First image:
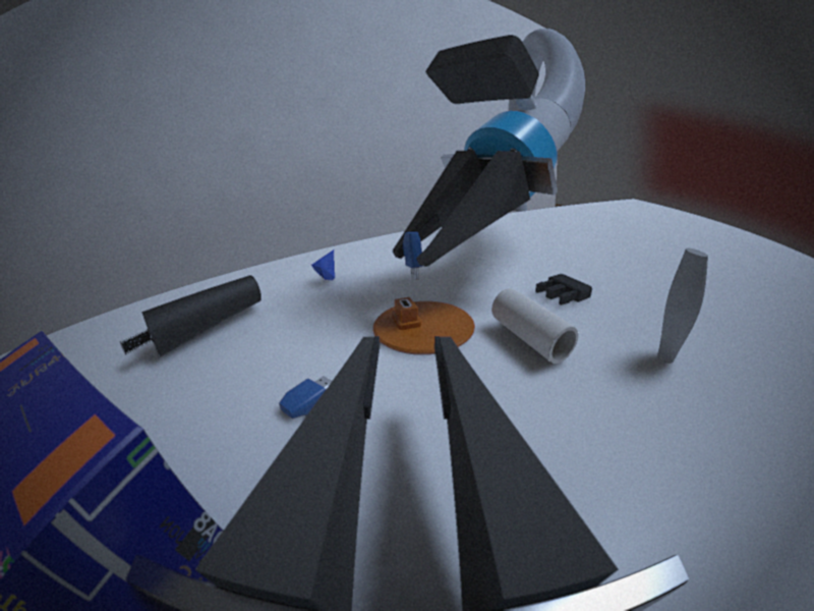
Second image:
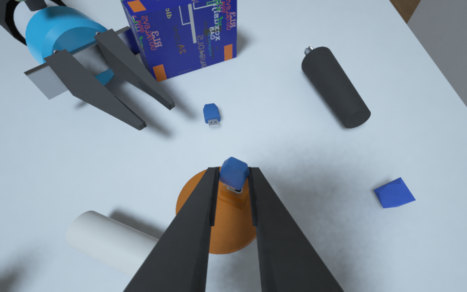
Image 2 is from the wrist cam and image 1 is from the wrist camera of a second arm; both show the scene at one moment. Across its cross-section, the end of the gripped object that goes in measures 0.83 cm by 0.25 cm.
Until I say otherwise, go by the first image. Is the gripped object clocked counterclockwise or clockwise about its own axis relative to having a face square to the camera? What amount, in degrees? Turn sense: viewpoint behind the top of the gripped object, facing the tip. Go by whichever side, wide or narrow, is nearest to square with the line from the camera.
Can't tell exactly from this view: probably between 10 deg counterclockwise and 41 deg counterclockwise. I'd look again from closer, or from another side.
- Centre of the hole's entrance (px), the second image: (234, 187)

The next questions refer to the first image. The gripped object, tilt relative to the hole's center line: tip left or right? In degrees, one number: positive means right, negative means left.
3

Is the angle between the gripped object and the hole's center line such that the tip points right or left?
Right
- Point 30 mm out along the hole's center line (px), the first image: (402, 251)
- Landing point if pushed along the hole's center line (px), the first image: (416, 301)

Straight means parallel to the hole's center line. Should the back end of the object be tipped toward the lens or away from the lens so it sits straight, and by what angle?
Toward the lens, 10°
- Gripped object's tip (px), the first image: (415, 278)
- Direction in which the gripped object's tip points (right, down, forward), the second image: [-0.16, 0.54, 0.83]
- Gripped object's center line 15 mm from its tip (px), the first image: (412, 251)
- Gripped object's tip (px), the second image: (229, 185)
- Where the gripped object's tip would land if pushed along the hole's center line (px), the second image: (229, 196)
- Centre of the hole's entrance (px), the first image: (405, 303)

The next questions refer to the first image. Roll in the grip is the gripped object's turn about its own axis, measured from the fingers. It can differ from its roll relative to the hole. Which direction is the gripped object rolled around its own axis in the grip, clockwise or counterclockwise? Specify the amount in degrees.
Clockwise, 24 deg

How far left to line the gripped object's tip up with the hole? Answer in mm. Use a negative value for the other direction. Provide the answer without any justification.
6.1

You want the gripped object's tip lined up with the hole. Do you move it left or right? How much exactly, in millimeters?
Left, 6.1 mm

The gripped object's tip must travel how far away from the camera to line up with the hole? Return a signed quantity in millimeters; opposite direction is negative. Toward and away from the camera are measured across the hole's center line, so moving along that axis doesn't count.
-1.6
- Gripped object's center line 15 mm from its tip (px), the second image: (233, 173)

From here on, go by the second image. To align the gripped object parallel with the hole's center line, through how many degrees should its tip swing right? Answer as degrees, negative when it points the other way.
9

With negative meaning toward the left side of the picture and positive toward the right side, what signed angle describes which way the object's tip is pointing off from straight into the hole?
-9°

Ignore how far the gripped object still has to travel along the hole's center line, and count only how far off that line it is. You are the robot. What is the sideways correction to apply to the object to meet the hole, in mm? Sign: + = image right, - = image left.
+2.9 mm
